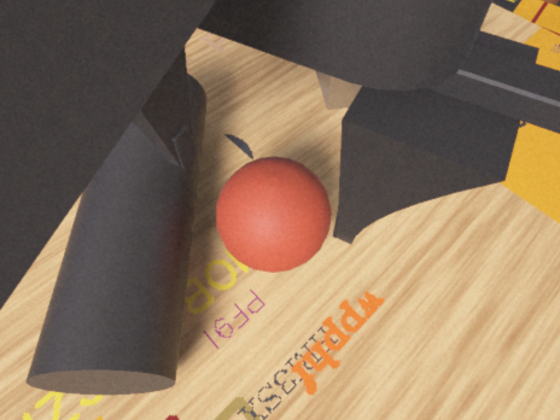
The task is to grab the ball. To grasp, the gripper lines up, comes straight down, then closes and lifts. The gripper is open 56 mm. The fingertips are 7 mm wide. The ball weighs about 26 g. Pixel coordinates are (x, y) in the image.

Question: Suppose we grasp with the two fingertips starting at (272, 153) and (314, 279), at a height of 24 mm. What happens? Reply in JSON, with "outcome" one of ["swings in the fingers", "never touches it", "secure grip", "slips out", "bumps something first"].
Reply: {"outcome": "secure grip"}
